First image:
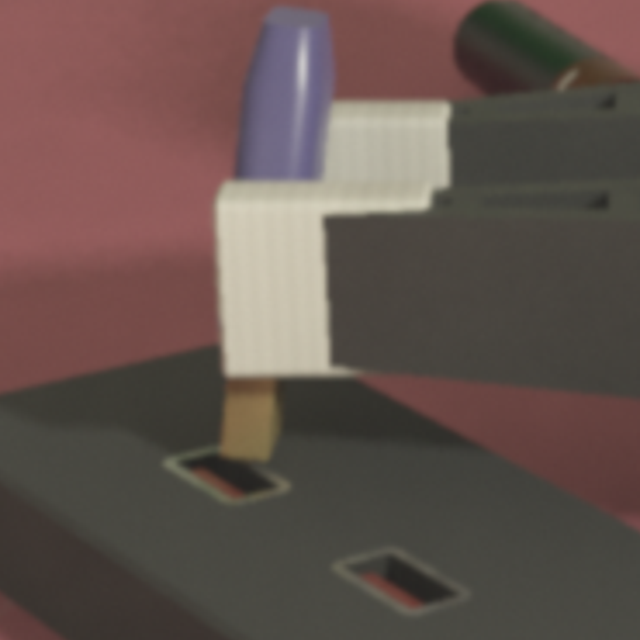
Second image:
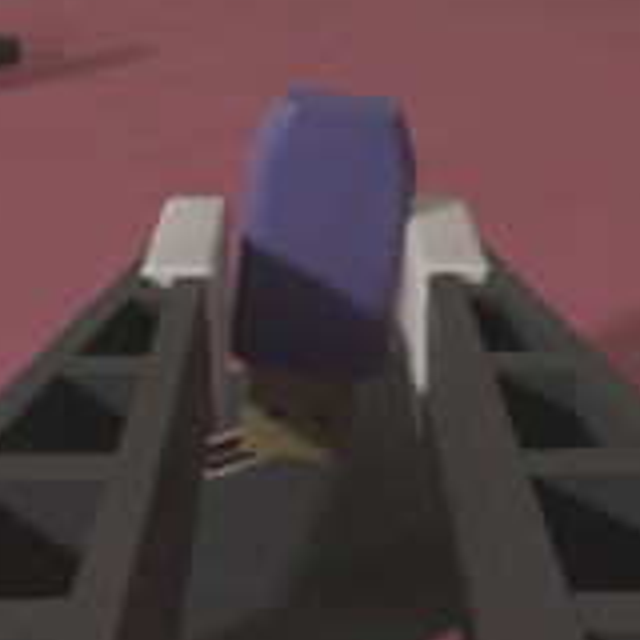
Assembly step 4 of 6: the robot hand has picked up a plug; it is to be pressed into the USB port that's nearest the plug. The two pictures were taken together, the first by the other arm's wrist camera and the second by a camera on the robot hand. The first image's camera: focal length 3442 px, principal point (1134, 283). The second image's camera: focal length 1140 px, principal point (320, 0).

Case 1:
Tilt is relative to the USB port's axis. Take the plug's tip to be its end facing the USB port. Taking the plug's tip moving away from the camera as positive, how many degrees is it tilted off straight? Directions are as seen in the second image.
9°
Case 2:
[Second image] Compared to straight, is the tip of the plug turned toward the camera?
No
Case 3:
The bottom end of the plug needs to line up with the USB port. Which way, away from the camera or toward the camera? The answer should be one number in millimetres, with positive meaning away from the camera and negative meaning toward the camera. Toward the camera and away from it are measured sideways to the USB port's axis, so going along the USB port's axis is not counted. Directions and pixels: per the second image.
1.9
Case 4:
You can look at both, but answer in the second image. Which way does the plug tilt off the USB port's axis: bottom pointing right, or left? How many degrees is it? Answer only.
Left, 6°
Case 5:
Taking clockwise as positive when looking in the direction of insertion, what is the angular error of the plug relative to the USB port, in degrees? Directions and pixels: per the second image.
35°
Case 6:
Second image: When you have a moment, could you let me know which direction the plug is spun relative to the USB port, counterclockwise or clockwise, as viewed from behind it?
Clockwise
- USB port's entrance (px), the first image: (226, 474)
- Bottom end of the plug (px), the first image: (250, 443)
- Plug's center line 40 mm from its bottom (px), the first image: (293, 41)
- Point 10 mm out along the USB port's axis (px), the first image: (219, 377)
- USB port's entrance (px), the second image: (247, 445)
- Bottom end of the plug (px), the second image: (293, 445)
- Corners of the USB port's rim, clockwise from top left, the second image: (188, 452), (281, 420), (305, 439), (210, 473)
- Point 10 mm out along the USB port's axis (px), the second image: (247, 363)
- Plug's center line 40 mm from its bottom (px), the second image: (339, 121)
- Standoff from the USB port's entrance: 1.1 mm
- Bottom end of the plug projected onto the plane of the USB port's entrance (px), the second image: (293, 454)
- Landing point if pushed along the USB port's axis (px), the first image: (251, 454)
